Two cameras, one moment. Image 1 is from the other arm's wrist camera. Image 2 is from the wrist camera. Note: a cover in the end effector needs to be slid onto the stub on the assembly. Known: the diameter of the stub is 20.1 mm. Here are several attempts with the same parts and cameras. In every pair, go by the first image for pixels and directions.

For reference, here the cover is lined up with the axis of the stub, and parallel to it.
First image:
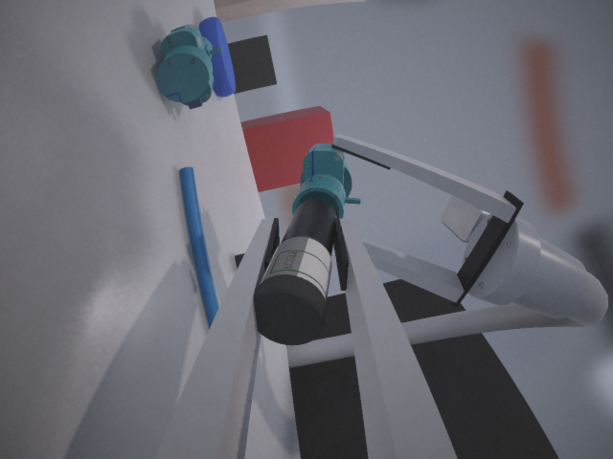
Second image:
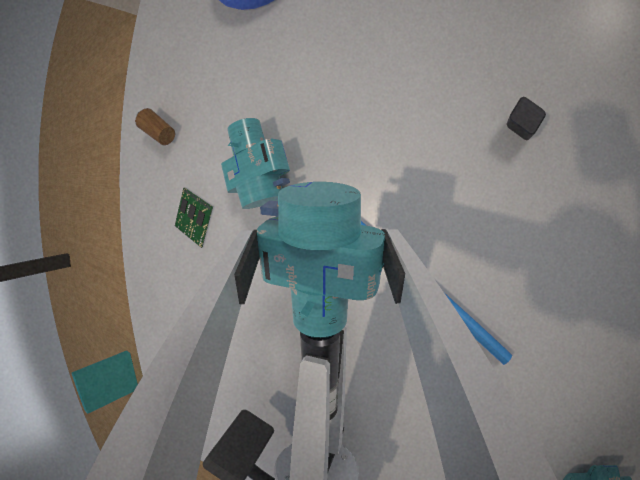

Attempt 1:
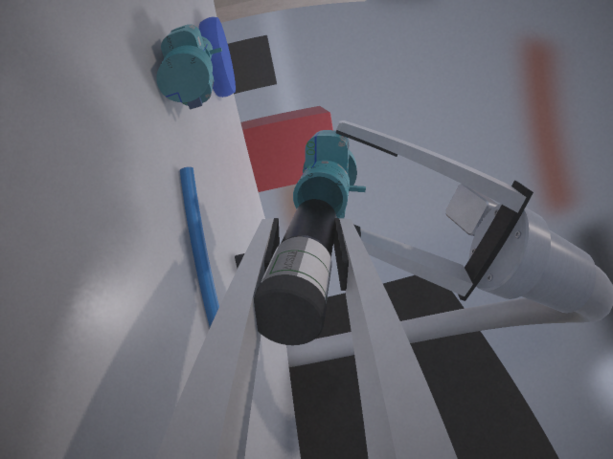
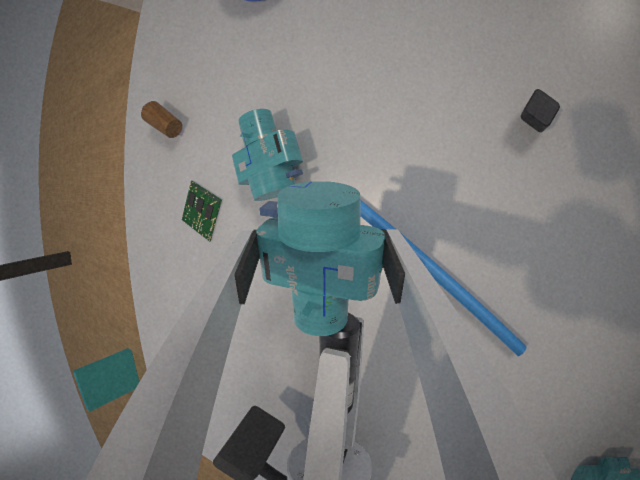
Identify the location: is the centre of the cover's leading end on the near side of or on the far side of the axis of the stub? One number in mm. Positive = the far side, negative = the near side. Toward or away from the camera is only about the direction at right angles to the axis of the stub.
-9.3

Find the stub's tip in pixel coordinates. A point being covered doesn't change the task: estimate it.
(315, 217)

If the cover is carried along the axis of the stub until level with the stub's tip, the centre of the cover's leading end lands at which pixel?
(319, 199)

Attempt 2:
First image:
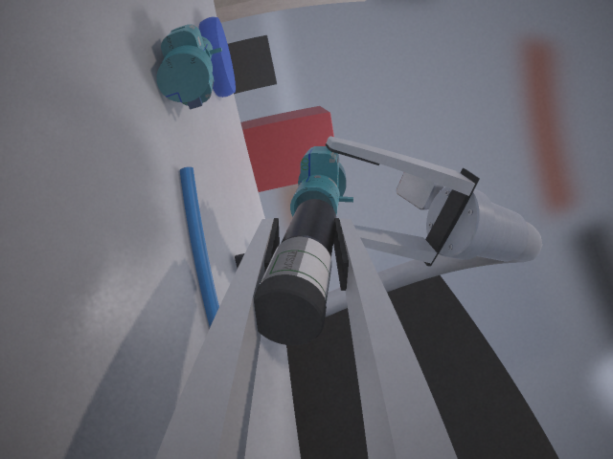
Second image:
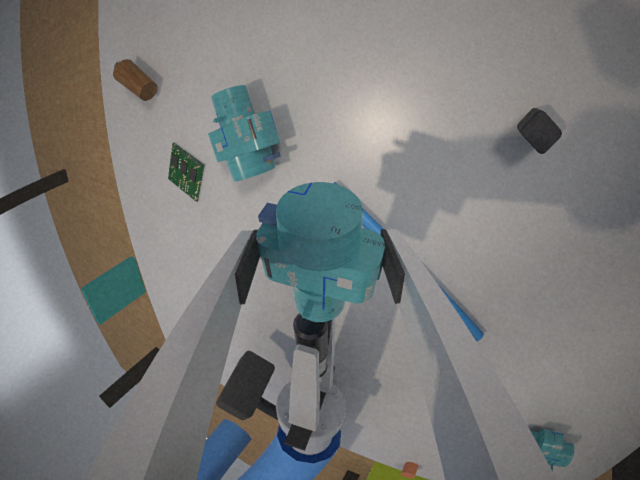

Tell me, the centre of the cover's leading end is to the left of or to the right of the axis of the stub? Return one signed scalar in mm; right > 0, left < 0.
-2.5

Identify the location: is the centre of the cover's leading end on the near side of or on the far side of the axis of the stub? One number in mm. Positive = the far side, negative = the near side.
5.3

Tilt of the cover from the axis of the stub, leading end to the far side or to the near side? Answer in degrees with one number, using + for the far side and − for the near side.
0

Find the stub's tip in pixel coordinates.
(315, 217)

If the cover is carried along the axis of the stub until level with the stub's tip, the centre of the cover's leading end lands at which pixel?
(308, 225)

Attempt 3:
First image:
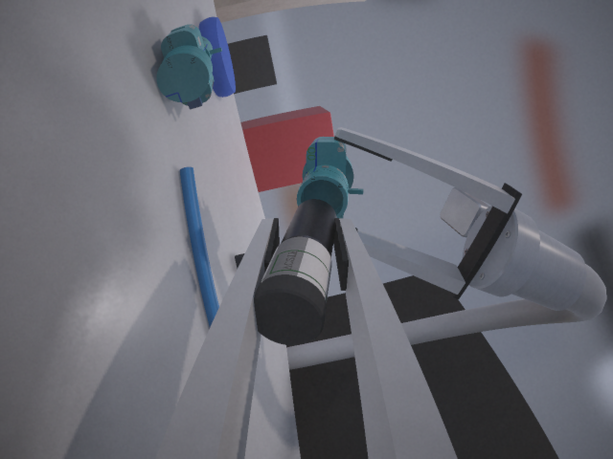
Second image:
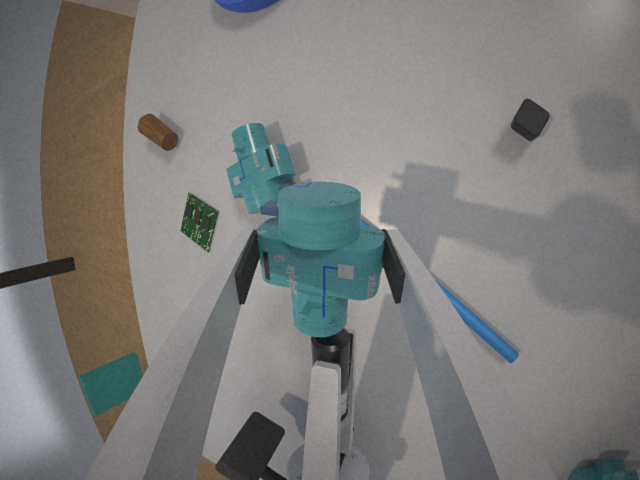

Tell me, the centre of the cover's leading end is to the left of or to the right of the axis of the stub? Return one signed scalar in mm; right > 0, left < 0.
0.6

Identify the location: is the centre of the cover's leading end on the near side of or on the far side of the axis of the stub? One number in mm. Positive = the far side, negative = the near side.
-4.9

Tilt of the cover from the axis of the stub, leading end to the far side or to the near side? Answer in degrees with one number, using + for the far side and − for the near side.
-1

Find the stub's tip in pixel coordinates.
(315, 217)

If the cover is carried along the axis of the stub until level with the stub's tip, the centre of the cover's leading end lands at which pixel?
(319, 208)

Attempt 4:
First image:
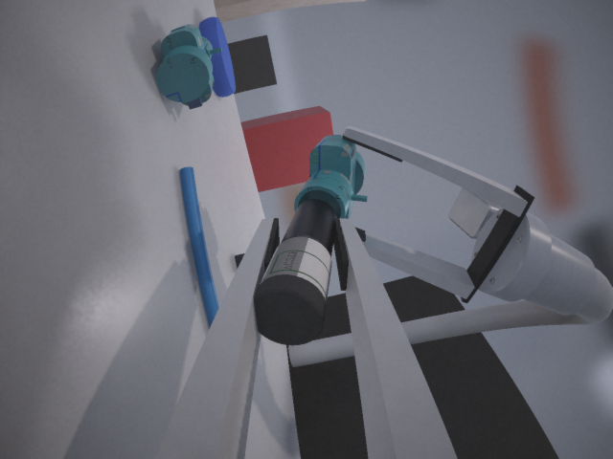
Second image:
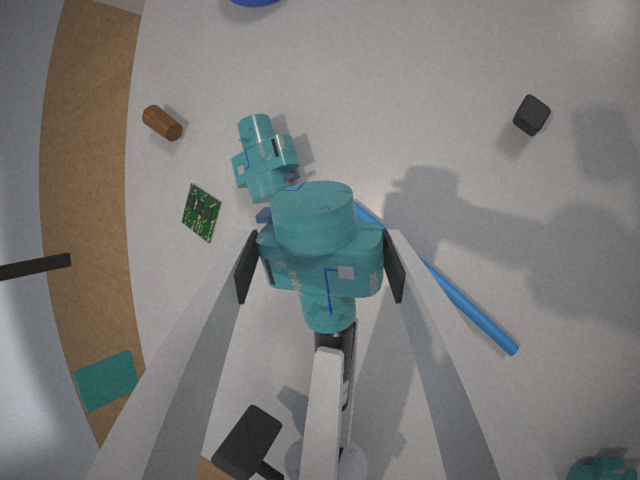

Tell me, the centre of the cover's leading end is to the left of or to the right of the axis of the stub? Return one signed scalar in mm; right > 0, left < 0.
0.5

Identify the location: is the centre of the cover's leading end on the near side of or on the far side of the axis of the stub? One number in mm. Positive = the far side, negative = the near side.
-2.0

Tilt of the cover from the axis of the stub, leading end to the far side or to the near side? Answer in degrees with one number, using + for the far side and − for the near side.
7

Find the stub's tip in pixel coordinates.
(315, 217)

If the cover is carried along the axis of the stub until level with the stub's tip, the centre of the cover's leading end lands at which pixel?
(318, 213)
